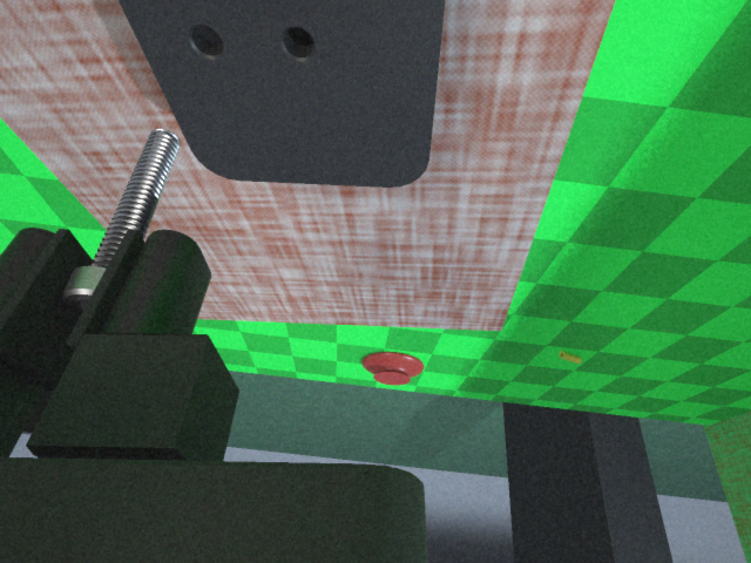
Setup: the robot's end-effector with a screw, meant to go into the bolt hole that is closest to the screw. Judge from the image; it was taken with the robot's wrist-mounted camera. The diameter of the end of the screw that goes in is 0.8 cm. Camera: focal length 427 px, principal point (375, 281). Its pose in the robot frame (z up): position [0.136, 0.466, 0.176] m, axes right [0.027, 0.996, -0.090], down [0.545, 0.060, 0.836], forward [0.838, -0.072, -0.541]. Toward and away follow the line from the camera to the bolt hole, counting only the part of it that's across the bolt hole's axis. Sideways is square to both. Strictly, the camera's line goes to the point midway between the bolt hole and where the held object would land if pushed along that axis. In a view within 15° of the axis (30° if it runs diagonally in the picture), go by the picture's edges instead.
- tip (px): (165, 139)
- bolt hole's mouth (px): (206, 42)

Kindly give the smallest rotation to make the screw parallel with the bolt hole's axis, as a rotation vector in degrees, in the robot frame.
[5, 0, 0]

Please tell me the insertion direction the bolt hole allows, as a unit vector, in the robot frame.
[0.00, 0.00, -1.00]

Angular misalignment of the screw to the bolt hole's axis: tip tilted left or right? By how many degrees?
3° left

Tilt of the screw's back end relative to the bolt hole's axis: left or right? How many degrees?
3° right

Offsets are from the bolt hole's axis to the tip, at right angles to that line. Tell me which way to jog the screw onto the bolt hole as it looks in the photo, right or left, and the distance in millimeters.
Left, 2.9 millimeters

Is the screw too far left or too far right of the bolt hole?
right
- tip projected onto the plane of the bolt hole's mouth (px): (211, 54)
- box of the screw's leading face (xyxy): [150, 127, 180, 150]

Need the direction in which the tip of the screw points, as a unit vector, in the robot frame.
[0.00, -0.08, -1.00]
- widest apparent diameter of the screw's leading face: 32 px
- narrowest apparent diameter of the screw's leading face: 19 px

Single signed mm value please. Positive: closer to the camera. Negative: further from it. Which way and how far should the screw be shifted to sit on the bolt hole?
2.6

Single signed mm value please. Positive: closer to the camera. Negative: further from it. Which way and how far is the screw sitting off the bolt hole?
-2.6
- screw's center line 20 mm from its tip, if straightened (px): (137, 191)
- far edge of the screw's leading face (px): (161, 147)
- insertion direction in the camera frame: [0.09, -0.84, 0.54]
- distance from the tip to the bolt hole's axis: 3.9 mm
